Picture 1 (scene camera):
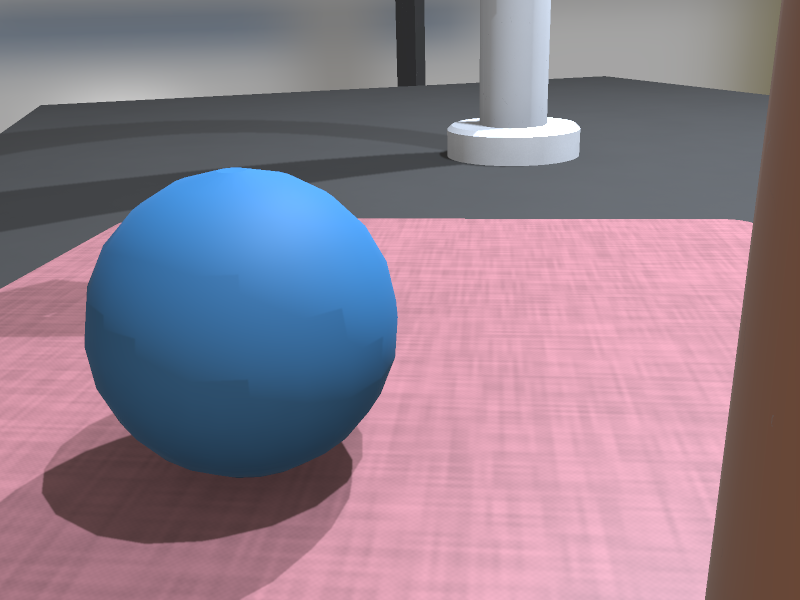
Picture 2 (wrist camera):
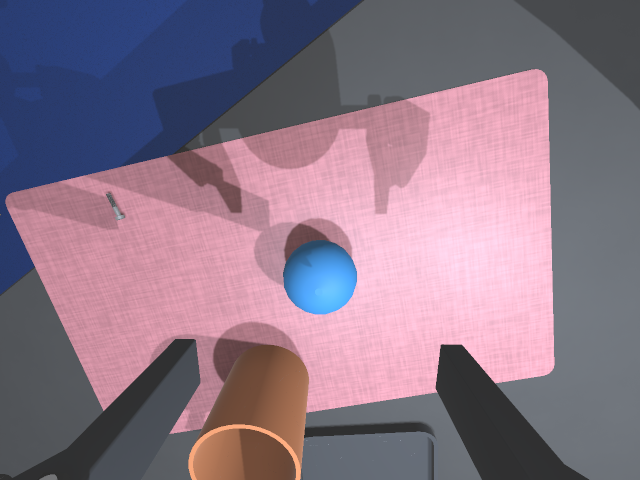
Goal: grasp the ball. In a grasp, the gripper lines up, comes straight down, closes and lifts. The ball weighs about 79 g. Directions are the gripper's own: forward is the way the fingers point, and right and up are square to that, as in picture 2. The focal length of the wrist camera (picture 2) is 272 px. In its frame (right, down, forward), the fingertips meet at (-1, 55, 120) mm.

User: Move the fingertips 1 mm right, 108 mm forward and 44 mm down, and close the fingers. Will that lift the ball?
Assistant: No

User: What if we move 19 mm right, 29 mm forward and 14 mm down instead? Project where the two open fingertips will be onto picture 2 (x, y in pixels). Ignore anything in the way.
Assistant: (257, 350) and (448, 354)

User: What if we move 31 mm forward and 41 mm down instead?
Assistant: (229, 387) and (409, 391)
